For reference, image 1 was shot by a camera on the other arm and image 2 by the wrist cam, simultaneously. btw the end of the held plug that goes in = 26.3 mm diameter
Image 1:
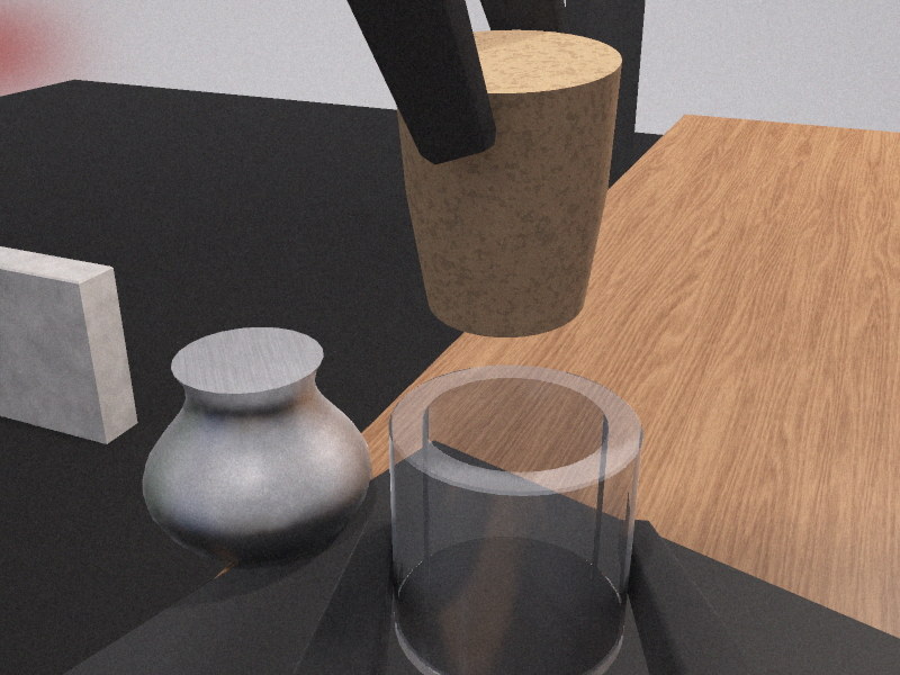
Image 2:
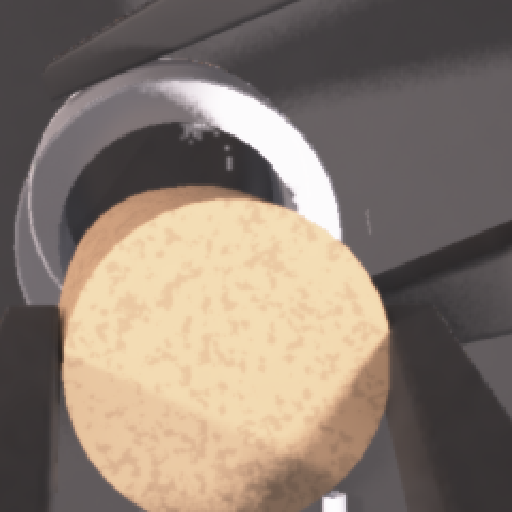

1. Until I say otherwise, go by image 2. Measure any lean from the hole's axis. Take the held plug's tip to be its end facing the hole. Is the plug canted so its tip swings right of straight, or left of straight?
Left
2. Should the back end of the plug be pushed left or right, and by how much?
Left, 6°
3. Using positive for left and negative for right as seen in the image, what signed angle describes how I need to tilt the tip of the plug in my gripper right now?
-6°
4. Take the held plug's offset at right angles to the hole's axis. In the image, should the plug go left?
No
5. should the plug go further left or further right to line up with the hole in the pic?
further right
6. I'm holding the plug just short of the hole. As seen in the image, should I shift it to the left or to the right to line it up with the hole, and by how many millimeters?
To the right, 1 mm
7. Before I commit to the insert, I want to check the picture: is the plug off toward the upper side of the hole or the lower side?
It's off toward the lower side in the picture.
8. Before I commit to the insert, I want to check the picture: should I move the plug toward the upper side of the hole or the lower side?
Move it toward the upper side in the picture.
